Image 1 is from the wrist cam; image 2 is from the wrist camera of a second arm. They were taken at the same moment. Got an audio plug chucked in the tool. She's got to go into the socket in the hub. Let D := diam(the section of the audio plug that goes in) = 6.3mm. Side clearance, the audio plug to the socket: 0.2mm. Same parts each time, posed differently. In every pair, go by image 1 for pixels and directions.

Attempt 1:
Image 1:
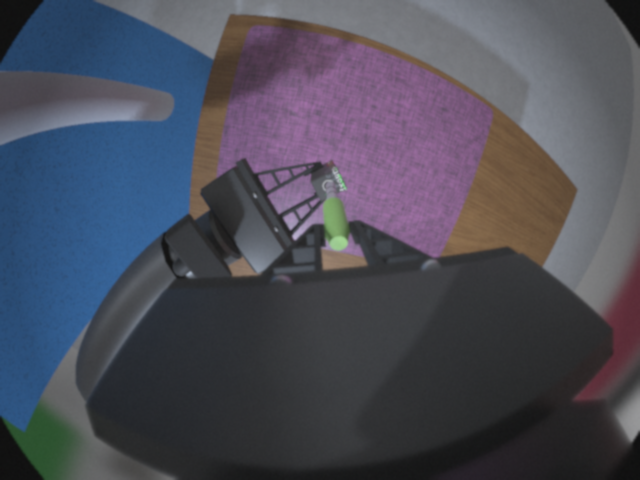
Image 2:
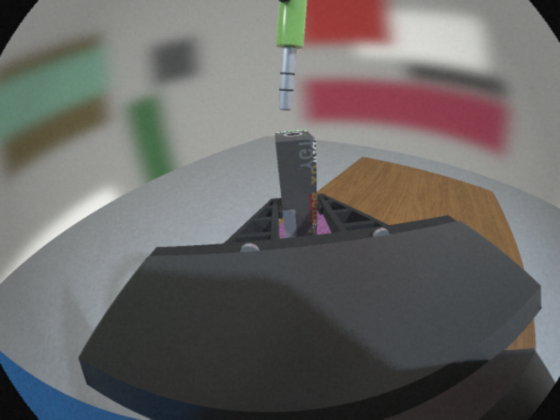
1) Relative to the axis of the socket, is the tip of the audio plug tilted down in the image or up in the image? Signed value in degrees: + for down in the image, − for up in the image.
-10

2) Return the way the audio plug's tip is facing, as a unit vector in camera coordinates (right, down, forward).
[-0.04, -0.60, 0.80]

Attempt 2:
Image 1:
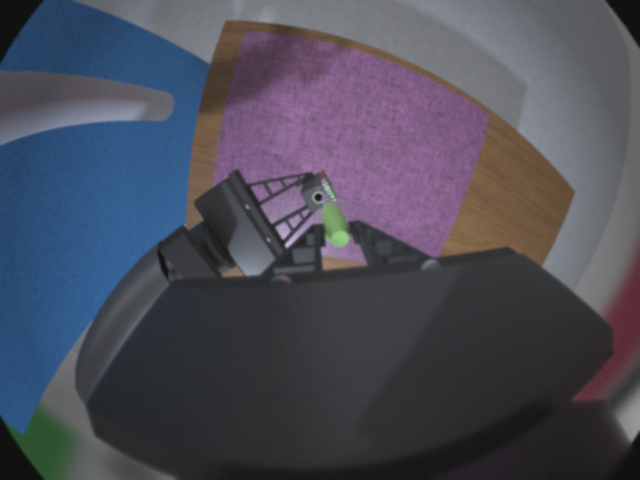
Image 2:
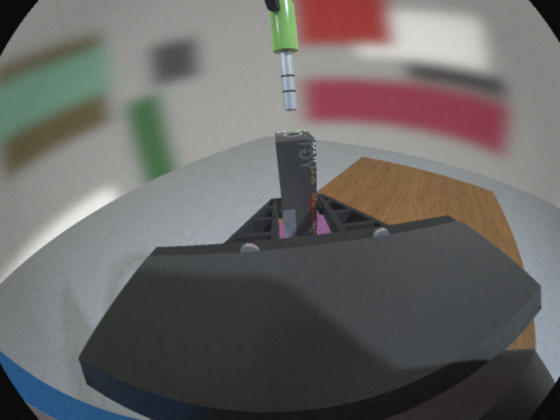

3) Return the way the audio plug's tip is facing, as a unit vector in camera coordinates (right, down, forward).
[-0.08, -0.44, 0.89]

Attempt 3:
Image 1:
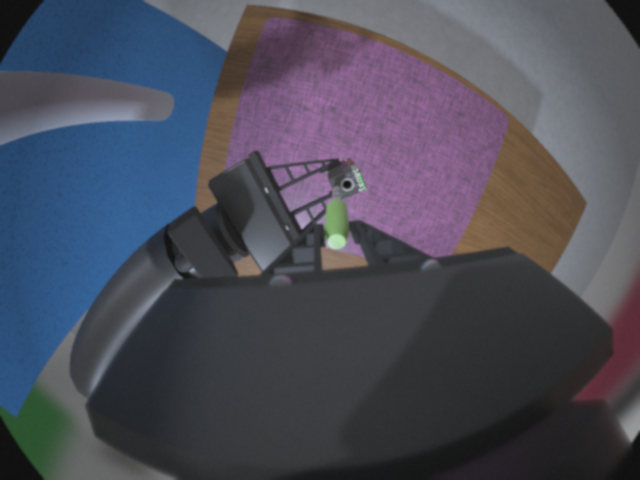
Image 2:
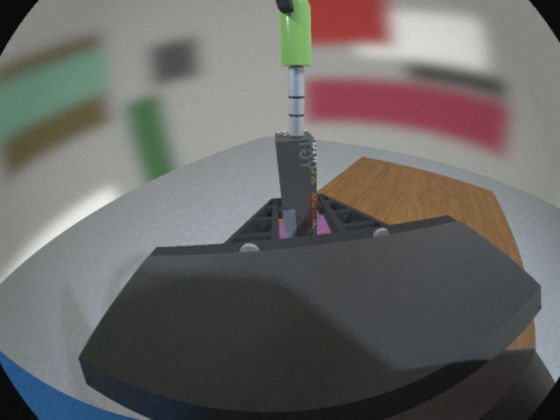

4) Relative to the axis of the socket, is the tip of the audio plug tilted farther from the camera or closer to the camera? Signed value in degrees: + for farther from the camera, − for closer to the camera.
-4

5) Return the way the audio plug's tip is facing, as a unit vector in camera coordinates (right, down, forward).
[0.06, -0.54, 0.84]

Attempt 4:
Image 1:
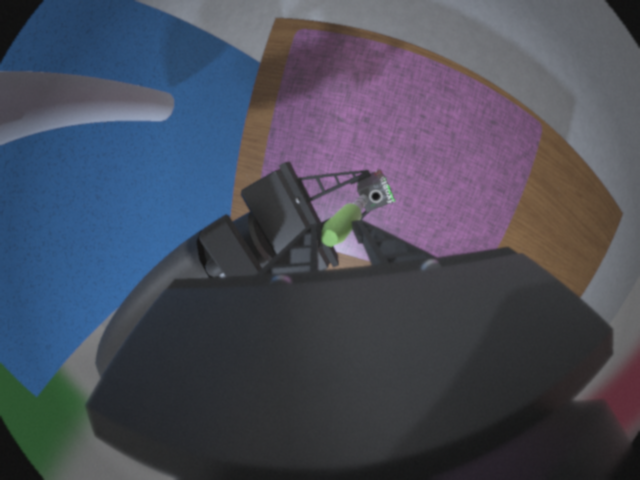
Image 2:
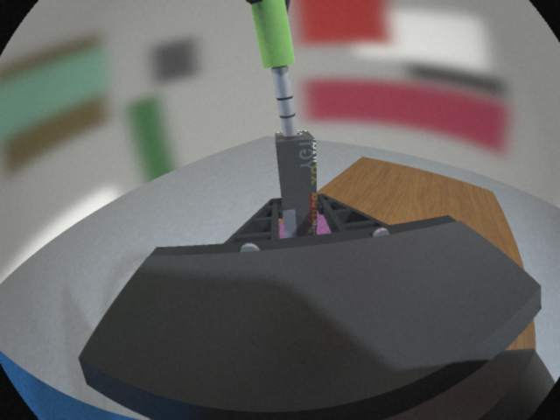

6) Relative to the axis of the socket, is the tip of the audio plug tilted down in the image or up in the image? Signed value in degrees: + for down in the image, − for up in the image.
-2

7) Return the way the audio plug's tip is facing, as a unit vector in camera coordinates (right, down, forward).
[0.39, -0.42, 0.82]
